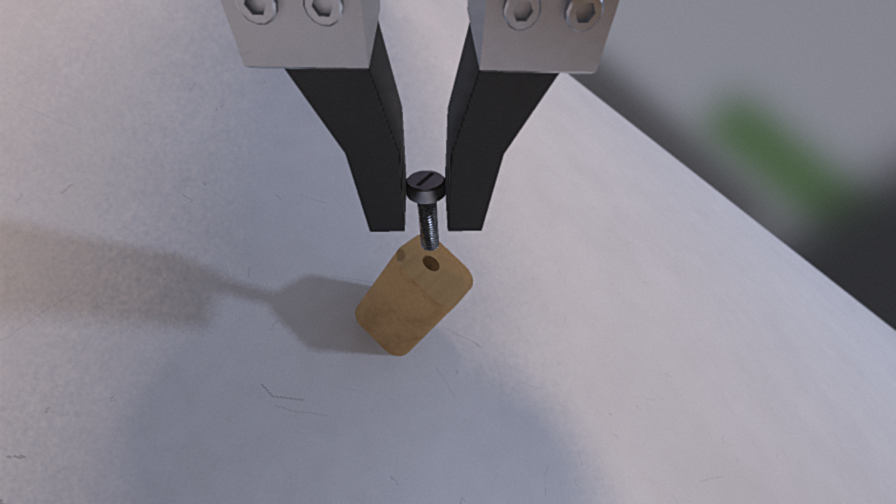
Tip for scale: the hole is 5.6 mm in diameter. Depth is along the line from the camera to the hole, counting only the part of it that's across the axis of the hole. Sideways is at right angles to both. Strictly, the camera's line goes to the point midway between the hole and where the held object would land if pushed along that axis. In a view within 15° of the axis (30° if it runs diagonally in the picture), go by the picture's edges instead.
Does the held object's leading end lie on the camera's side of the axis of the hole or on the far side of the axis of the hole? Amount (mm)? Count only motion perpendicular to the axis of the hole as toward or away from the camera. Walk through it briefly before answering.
Lower end at (430, 245), hole at (431, 263)
Gap along the axis ≈ 6.3 mm
Pushed straight in, it lands at (419, 259)
Its miss has a component of 4.7 px towards the camera
Scale that way ≈ 2.28 px/mm
Offset = 4.7 / 2.28 = 2.1 mm
So: Camera's side, 2.1 mm
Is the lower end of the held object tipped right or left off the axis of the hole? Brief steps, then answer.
Lower end at (430, 245)
20 mm back along its center line: (425, 180)
If it were straight, that would be at (471, 193)
The difference has a component of 43.7 px left
At about 4.25 px/mm, that's 43.7 / 4.25 = 10.3 mm
Its top leans asin(10.3 / 20) = 31° that way, so its lower end points right
So: Right
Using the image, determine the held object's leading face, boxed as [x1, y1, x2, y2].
[421, 239, 439, 251]
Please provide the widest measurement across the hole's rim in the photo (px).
20 px
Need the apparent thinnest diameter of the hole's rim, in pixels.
12 px
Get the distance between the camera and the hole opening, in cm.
10.9 cm
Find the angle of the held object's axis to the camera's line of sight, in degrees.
50 degrees
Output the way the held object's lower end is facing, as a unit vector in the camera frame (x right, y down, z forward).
[0.03, 0.75, 0.66]
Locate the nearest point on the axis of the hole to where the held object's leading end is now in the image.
(442, 249)
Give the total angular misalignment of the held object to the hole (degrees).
33 degrees
